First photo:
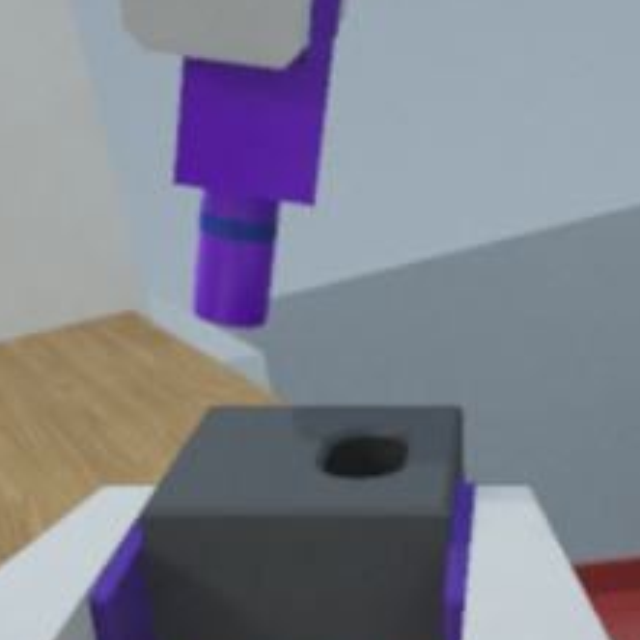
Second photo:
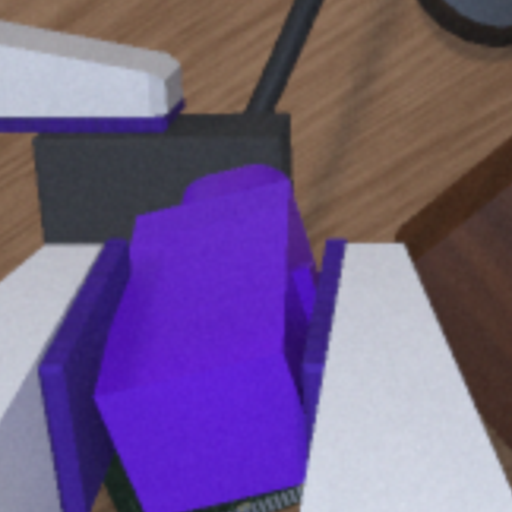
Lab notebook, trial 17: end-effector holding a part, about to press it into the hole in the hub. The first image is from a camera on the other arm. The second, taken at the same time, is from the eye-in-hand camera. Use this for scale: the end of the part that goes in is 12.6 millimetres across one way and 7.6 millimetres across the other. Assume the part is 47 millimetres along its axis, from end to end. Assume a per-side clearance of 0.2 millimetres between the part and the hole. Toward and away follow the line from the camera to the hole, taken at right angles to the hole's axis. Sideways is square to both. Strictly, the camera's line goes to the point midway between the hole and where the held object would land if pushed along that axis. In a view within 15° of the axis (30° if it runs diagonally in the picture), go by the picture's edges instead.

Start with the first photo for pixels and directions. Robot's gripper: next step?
Tilt the part's tail end 11° left, pivoting on its leading end. Turn it 13° clockwise, as seen from its tail end. Shift the part 12.6 mm right and 13.5 mm to the near side. Then guide it straight in.
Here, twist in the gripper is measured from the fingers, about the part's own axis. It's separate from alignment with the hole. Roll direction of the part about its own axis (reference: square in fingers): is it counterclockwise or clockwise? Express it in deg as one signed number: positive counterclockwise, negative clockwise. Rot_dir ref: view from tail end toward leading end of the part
12
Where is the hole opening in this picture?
(365, 451)
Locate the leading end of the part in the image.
(229, 312)
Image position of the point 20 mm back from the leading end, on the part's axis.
(248, 112)
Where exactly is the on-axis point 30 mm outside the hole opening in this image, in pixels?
(346, 139)
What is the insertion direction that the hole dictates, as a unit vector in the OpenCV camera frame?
[0.00, 0.89, 0.46]
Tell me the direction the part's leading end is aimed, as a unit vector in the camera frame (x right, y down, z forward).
[-0.19, 0.90, 0.40]
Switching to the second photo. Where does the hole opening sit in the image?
(166, 294)
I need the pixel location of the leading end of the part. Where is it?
(238, 199)
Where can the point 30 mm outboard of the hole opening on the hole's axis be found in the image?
(119, 385)
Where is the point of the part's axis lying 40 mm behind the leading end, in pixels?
(218, 393)
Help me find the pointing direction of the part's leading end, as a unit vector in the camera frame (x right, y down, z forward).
[-0.11, -0.53, 0.84]
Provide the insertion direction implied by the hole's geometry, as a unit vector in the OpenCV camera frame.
[-0.06, -0.36, 0.93]
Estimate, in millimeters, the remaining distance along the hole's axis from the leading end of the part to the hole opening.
11.3 mm
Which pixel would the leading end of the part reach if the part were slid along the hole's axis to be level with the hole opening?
(249, 175)
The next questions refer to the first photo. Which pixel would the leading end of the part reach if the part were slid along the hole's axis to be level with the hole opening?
(240, 414)
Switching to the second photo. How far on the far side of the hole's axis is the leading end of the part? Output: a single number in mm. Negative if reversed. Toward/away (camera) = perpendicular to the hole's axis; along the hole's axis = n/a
-18.2
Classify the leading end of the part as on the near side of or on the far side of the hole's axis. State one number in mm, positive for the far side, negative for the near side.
-18.2
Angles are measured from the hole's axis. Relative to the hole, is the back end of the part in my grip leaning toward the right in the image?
Yes
